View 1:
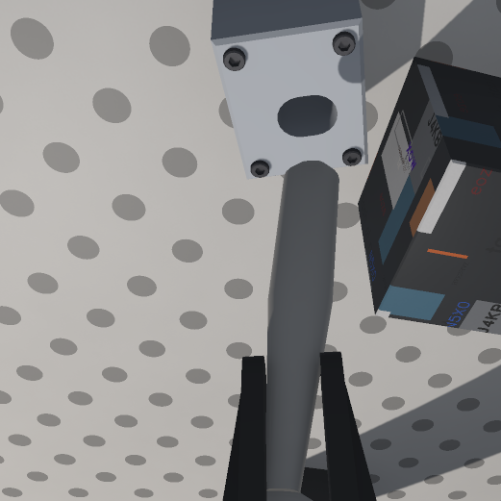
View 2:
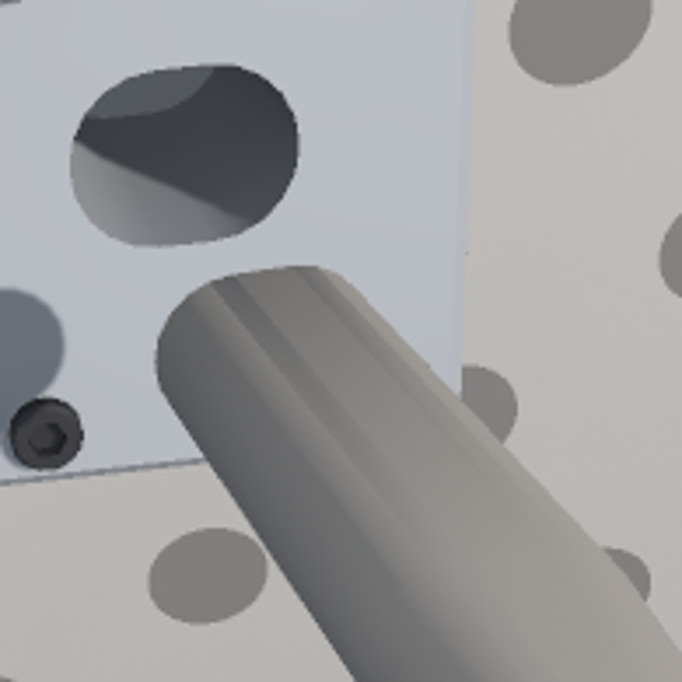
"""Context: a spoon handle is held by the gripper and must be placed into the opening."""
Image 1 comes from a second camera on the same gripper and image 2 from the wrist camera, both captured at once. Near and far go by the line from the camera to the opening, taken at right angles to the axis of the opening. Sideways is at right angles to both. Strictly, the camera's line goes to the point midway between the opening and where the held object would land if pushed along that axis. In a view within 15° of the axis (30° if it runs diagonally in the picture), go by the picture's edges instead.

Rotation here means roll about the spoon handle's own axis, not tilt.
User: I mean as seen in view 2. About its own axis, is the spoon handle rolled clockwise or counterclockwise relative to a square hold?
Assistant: counterclockwise
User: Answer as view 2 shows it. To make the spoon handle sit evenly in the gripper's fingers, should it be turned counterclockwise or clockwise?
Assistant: clockwise
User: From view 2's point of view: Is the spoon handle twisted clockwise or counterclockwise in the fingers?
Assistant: counterclockwise
